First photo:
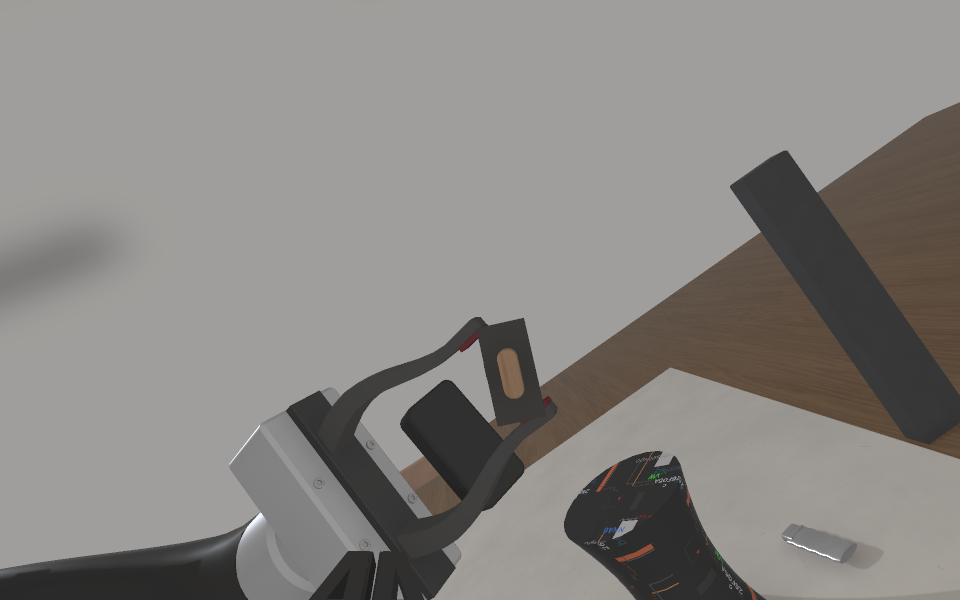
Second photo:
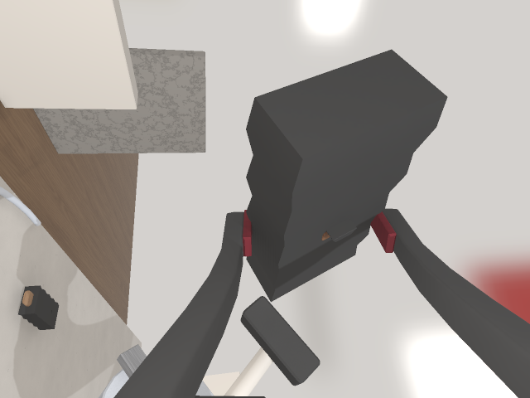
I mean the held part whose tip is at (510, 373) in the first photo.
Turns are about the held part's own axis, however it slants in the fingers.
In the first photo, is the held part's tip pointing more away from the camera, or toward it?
toward
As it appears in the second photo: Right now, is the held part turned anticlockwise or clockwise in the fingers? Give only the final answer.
anticlockwise
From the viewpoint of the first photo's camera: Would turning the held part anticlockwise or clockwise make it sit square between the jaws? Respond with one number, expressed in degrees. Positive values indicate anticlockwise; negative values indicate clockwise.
28
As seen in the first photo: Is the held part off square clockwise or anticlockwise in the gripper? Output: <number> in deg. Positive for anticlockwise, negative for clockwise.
-28
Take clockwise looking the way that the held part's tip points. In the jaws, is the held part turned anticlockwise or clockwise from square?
anticlockwise
